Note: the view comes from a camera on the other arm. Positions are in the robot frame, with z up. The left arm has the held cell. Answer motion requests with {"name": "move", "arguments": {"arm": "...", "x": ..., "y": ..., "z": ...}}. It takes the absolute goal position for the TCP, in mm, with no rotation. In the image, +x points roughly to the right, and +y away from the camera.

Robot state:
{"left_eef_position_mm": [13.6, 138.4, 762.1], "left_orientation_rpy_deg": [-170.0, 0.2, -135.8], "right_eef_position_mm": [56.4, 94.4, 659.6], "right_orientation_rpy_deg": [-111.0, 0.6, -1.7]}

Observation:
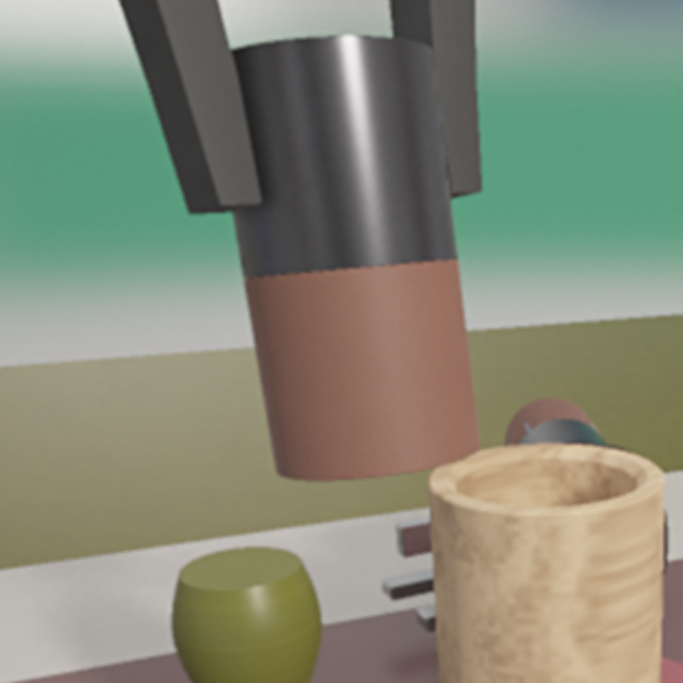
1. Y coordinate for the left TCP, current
138.4 mm
